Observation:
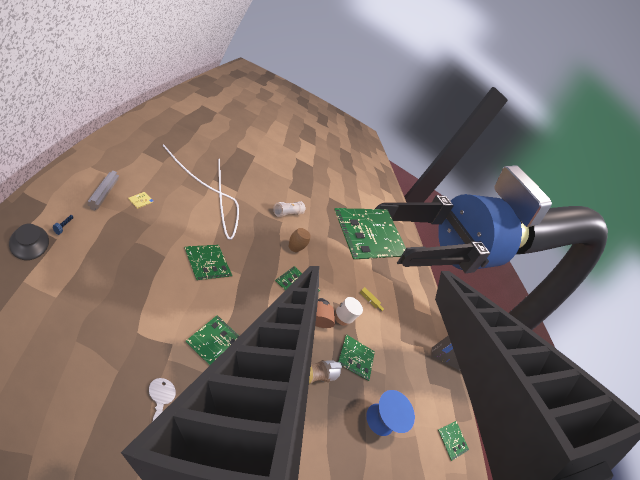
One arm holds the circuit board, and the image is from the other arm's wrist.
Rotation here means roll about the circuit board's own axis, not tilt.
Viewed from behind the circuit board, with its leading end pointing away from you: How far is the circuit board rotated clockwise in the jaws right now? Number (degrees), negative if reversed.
-7
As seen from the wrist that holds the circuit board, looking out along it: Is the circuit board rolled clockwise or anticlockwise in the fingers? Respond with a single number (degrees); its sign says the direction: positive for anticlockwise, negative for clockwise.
7
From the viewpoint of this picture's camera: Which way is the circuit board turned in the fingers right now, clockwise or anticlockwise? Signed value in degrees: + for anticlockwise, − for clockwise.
-7
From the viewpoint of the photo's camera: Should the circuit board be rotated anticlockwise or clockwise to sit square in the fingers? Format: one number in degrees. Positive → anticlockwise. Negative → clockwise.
7
